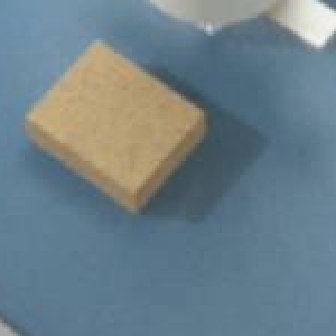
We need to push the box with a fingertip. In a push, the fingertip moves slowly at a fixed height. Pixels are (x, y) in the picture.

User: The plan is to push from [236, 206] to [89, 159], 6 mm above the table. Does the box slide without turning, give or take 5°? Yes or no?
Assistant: No
